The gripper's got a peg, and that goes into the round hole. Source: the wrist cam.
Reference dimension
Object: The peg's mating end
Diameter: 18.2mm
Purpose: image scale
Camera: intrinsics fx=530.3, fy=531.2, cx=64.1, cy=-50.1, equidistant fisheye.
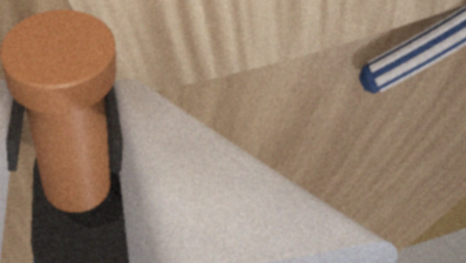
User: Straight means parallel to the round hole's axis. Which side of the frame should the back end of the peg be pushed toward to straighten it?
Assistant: Right

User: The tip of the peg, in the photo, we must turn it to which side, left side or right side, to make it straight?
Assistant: left

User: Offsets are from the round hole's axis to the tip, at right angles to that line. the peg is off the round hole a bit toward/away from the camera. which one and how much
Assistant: toward, 2 mm

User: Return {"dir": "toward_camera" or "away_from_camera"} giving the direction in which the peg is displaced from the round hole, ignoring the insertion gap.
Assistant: {"dir": "toward_camera"}

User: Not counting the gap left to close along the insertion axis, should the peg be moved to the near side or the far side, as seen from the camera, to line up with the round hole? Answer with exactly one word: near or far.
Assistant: far

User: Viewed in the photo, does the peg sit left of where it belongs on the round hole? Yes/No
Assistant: Yes

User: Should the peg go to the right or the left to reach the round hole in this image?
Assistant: The right

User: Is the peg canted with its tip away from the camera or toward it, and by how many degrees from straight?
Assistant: Tip toward the camera, 8°
